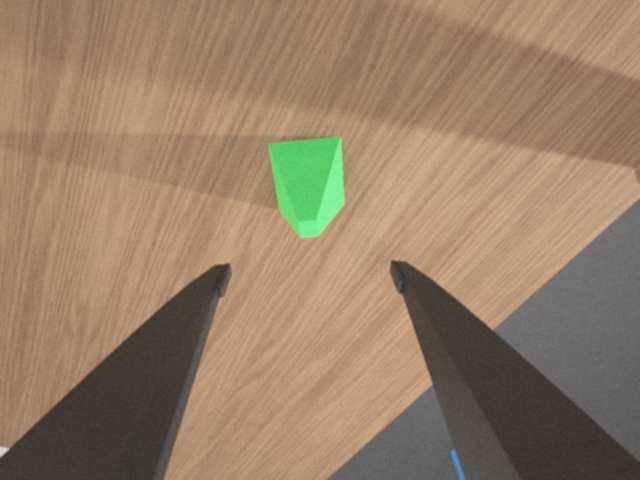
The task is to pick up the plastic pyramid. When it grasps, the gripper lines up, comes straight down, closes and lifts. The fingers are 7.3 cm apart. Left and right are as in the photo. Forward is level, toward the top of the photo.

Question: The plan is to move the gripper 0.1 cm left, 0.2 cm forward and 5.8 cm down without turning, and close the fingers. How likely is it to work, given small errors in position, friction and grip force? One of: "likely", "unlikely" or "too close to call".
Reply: likely

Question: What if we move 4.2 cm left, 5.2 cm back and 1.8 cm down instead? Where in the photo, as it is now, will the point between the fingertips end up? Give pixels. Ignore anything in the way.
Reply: [240, 324]

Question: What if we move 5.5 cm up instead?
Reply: [312, 366]
